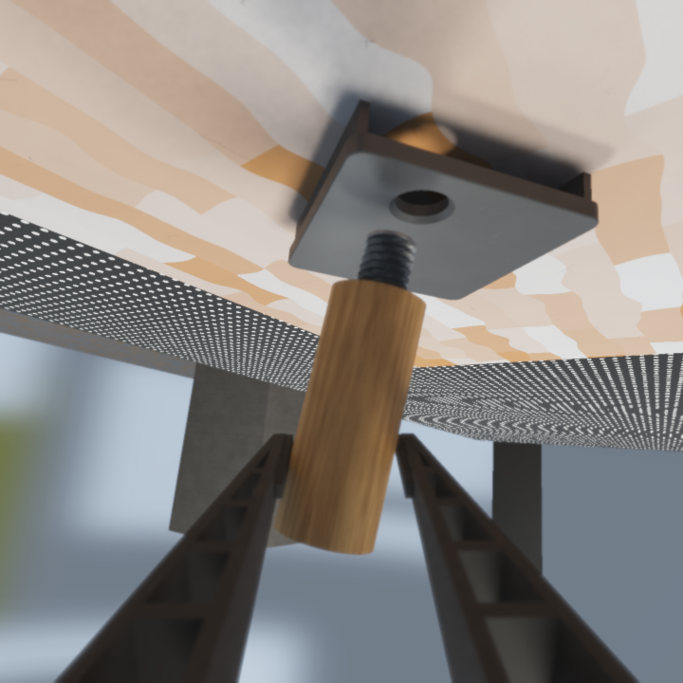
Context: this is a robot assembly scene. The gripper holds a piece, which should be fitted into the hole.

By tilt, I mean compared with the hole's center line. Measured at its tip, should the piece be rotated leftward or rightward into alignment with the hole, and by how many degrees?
Leftward, 8°
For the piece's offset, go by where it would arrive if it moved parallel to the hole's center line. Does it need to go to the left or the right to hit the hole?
right
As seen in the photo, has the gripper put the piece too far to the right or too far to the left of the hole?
It has put it too far to the left.
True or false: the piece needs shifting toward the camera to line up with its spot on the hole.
False
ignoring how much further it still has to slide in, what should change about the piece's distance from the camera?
make it farther
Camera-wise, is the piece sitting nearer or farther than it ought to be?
nearer
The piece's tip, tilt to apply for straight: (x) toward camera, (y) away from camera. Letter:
y
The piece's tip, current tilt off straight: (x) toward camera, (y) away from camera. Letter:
x
